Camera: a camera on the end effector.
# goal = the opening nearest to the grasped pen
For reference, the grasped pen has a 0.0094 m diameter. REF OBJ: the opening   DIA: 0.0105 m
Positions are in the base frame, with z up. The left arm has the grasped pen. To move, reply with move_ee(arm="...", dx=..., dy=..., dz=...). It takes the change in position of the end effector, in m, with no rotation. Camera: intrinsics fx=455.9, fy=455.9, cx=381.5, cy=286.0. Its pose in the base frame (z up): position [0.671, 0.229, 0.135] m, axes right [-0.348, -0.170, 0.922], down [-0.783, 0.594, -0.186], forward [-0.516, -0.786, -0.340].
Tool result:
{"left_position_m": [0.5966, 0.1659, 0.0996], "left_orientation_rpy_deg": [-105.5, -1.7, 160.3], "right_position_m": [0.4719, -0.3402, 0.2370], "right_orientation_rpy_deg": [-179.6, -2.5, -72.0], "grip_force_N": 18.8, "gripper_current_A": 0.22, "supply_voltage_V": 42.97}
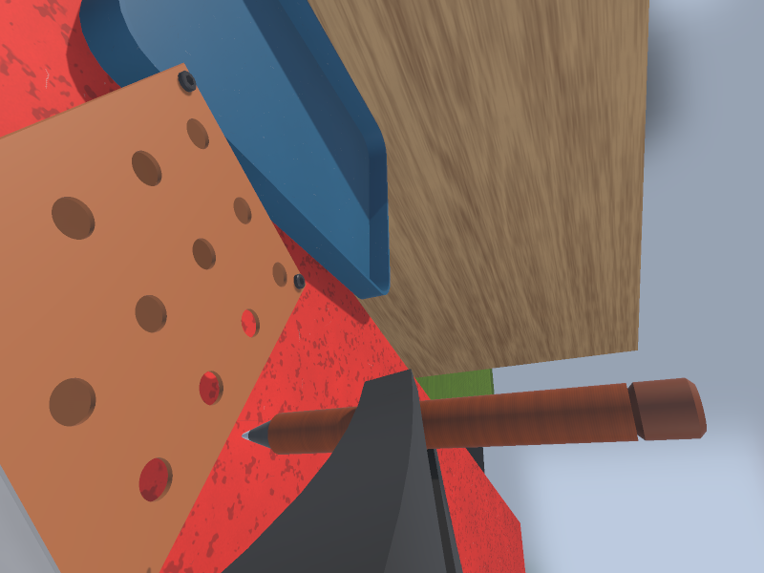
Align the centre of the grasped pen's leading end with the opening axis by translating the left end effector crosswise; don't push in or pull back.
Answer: move_ee(arm="left", dx=-0.0037, dy=0.0082, dz=0.0000)
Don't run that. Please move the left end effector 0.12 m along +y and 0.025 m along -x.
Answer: move_ee(arm="left", dx=-0.0250, dy=0.1200, dz=0.0000)
